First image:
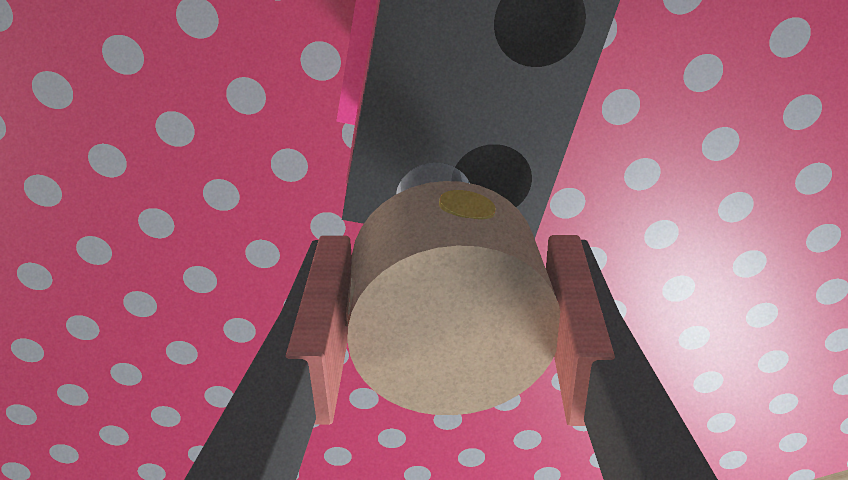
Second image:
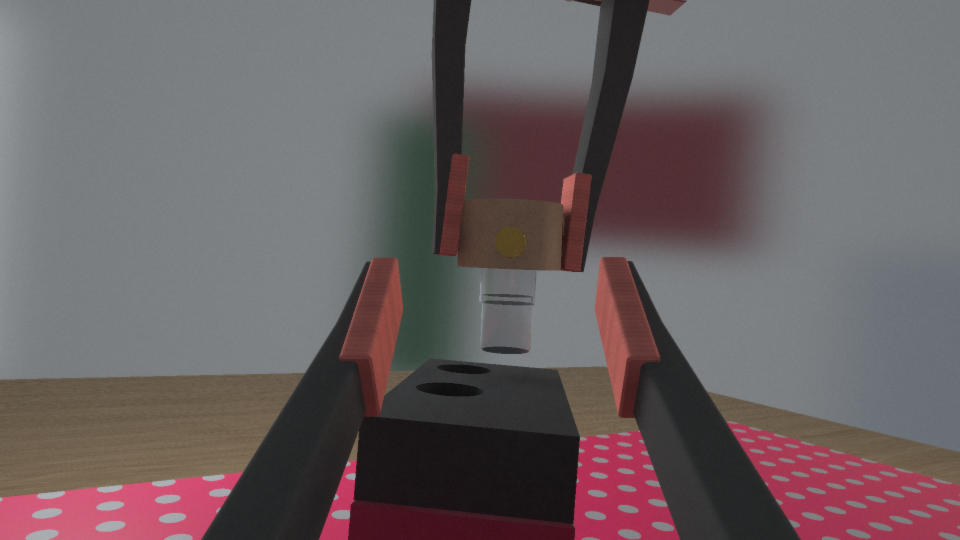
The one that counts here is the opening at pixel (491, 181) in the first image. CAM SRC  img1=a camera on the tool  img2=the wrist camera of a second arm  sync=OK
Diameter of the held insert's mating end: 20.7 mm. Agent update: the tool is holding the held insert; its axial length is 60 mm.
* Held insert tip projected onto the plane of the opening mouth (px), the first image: [433, 181]
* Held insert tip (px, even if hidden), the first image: [434, 196]
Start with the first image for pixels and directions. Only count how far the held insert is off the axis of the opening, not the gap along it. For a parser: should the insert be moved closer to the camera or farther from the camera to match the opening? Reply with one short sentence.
It should be moved farther from the camera.
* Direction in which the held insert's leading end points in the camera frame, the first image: [-0.06, -0.53, 0.85]
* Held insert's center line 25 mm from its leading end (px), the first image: [441, 244]
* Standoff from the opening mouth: 9 mm
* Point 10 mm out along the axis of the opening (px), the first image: [495, 198]
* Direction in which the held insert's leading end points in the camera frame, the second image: [-0.04, 1.00, 0.02]
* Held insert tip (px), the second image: [505, 350]
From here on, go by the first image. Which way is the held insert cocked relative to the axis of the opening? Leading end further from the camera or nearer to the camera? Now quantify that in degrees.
1° further
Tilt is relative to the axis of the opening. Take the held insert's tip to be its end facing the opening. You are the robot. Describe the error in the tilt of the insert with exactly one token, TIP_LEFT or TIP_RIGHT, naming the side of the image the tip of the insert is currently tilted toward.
TIP_LEFT
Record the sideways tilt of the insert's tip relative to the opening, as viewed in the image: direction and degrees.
Left, 2°
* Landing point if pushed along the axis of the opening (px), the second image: [503, 371]
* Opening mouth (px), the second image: [464, 368]
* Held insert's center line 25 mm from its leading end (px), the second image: [507, 289]
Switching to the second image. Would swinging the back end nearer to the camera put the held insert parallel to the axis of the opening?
No
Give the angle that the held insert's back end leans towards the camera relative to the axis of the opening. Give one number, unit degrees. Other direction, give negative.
2
